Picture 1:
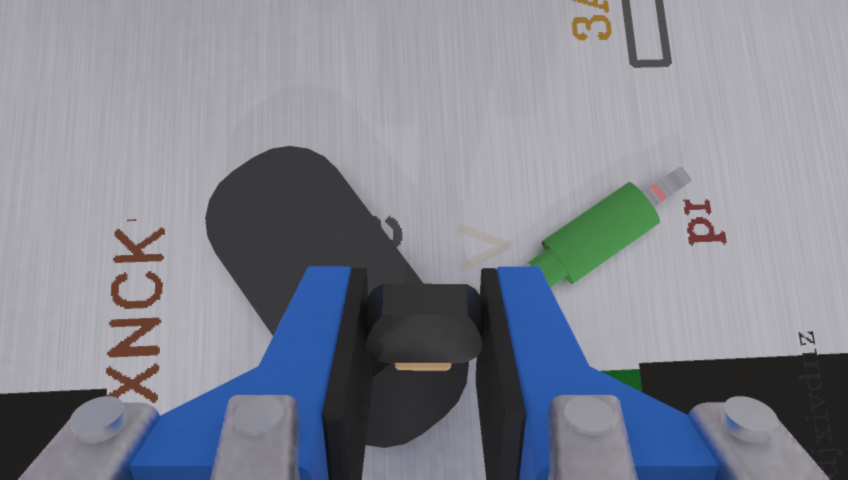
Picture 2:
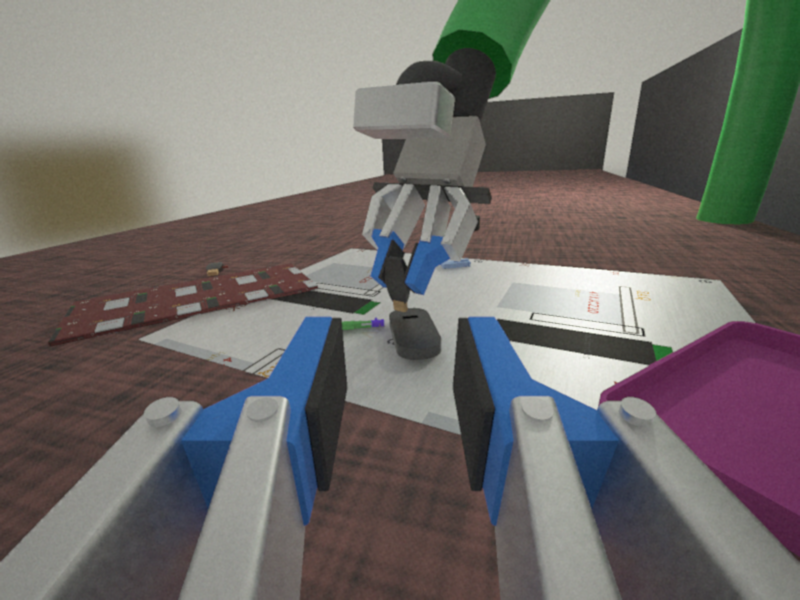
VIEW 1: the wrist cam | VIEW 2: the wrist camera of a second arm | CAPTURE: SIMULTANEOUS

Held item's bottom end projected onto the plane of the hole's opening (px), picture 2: [401, 314]
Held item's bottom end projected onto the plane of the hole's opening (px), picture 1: [422, 358]
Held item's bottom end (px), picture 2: [400, 309]

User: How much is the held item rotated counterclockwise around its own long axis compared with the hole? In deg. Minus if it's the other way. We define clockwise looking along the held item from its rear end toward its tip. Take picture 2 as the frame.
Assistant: -37

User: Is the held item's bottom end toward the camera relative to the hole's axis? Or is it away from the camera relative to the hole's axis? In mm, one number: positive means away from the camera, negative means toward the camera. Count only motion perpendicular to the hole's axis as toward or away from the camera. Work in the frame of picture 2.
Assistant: 5

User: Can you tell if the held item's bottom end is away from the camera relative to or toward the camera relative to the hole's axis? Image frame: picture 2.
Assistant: Away

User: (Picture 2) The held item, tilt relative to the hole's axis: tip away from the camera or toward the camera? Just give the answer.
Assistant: Away

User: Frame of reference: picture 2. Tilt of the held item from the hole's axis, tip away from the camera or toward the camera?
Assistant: Away
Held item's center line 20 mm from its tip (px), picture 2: [398, 284]

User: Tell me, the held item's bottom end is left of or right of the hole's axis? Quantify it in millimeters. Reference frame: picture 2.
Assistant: 7 mm left

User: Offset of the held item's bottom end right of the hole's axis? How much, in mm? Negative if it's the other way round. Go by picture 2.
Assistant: -7
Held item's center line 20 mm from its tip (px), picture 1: [423, 335]
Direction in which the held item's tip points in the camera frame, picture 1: [-0.01, 0.36, 0.93]
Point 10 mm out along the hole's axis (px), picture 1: [377, 351]
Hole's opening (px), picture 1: [379, 353]
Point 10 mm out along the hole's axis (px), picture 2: [409, 303]
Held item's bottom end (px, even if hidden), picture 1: [423, 358]

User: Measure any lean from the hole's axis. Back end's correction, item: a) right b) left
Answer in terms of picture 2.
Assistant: a

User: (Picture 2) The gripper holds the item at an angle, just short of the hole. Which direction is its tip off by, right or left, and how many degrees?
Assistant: Right, 3 degrees
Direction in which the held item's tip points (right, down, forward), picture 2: [0.09, 0.86, 0.50]
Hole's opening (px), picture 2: [410, 317]

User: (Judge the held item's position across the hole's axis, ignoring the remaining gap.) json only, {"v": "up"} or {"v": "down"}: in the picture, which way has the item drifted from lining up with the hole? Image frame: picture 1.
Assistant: {"v": "down"}

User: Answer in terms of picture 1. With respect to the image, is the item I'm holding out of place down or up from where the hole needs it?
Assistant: down
